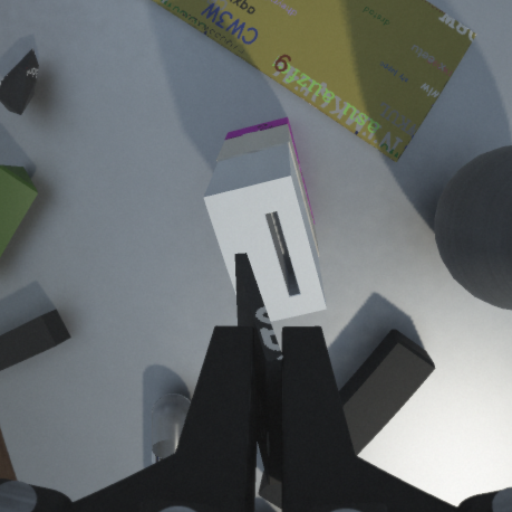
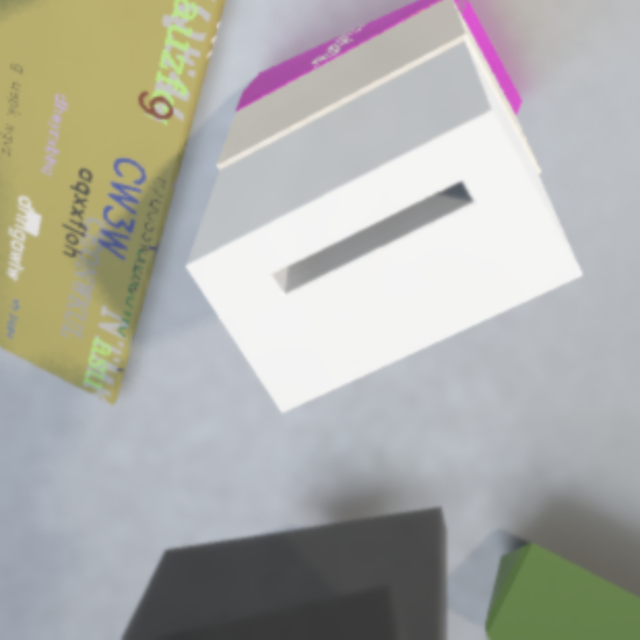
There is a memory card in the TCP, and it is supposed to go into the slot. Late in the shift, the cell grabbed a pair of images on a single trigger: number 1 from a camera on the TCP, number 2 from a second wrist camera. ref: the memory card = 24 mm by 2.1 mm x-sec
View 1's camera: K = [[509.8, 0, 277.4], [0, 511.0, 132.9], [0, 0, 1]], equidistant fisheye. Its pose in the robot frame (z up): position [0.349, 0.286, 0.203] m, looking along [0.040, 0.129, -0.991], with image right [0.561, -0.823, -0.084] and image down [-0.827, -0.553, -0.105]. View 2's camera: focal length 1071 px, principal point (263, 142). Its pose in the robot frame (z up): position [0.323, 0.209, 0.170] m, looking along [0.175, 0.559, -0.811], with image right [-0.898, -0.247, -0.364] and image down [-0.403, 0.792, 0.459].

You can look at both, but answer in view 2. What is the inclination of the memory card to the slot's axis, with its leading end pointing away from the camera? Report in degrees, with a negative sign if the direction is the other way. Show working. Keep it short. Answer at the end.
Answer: If it were straight, the memory card would be seen about 40° from end-on
It's seen about 30° from end-on
Its rear end leans 40 - 30 = 10° towards the camera, so its leading end points away from the camera
So: 10

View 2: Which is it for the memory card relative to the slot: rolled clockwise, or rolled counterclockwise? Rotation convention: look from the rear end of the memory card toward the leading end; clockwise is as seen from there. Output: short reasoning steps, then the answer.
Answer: Across its leading end, its midline runs from (168, 559) to (444, 517)
Matched to the slot, that would run from (182, 591) to (430, 483)
So it's rolled about 15° clockwise
So: Clockwise

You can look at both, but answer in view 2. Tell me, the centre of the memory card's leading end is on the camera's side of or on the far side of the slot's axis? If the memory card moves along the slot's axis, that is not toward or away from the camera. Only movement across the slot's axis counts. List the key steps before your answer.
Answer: View 2: leading end at (302, 538), slot at (370, 239)
View 1: leading end at (242, 311), slot at (283, 255)
Let g be the gap along the axis, d the offset away from view 2's camera, and s the offset to the right in view 2
s ≈ -5.7 mm
In view 2 it looks 25.0 mm out along the axis: 0.41 g + 0.91 d + 0.05 s = 25.0
In view 1 it looks 10.3 mm out along the axis: 0.44 g - 0.27 d + 0.86 s = 10.3
Solving: g = 40.4 mm, d = 9.6 mm
So: Far side

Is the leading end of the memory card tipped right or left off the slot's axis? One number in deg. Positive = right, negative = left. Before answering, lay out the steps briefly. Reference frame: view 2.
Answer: Leading end at (302, 538)
10 mm back along its center line: (285, 607)
If it were straight, that would be at (296, 628)
The difference has a component of 11.3 px left
At about 13.35 px/mm, that's 11.3 / 13.35 = 0.8 mm
Its rear end leans asin(0.8 / 10) = 5° that way, so its leading end points right
So: 5

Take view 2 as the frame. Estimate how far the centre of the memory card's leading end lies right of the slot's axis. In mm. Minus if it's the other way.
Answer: -5.7

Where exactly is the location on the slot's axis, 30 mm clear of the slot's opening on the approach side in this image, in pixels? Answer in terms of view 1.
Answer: (284, 319)

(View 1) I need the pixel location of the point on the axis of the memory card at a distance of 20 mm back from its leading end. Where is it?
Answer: (260, 376)

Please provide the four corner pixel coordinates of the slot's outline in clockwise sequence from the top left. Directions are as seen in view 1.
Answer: (265, 214), (276, 211), (300, 294), (289, 296)

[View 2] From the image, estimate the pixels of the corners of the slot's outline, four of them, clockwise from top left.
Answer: (271, 275), (461, 180), (474, 202), (283, 295)

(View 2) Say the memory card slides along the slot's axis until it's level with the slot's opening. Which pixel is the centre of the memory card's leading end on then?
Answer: (319, 313)

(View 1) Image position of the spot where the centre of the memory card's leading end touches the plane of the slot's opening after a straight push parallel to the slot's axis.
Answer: (252, 227)

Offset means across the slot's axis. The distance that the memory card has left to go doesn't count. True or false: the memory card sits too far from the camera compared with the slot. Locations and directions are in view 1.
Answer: False
